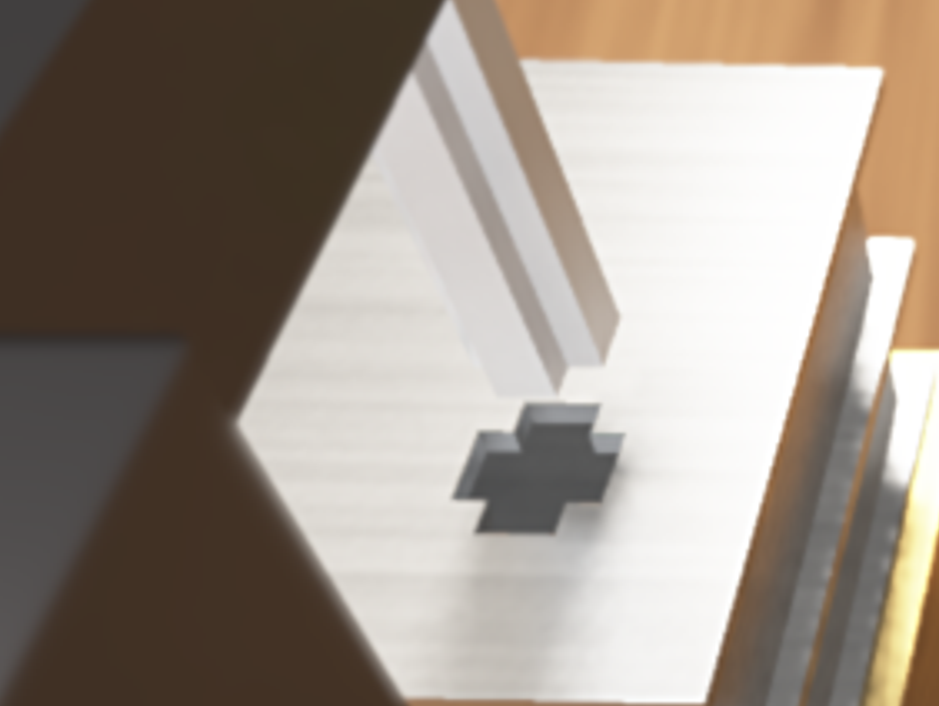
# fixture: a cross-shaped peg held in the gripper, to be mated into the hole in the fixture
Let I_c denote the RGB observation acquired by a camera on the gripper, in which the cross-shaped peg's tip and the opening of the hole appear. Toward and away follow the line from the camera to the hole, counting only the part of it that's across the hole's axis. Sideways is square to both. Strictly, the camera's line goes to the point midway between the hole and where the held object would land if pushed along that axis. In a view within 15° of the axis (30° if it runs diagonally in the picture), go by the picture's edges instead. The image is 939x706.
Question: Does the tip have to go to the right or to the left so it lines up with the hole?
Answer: left
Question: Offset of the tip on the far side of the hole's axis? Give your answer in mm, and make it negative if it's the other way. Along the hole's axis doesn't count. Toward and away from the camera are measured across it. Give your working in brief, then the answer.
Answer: Tip at (550, 346), hole at (539, 466)
Gap along the axis ≈ 6.4 mm
Pushed straight in, it lands at (573, 409)
Its miss has a component of 37.8 px further from the camera
Scale that way ≈ 13.36 px/mm
Offset = 37.8 / 13.36 = 2.8 mm
So: +2.8
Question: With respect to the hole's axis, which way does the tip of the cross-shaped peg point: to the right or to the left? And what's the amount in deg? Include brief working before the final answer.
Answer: Tip at (550, 346)
20 mm back along its center line: (451, 120)
If it were straight, that would be at (468, 116)
The difference has a component of 16.8 px to the left
At about 21.11 px/mm, that's 16.8 / 21.11 = 0.8 mm
Its rear end leans asin(0.8 / 20) = 2° that way, so its tip points to the right
So: 2° right
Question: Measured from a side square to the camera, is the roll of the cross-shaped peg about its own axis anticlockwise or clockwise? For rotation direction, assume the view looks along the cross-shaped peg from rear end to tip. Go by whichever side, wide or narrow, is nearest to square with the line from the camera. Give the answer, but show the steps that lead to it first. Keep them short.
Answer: Across its tip, its midline runs from (486, 346) to (614, 346)
Square to the camera, that would run from (484, 377) to (614, 315)
So it's rolled about 35° clockwise
So: clockwise
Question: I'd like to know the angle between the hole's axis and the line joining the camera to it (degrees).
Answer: 37
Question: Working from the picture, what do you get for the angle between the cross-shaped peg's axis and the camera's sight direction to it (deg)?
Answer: 41
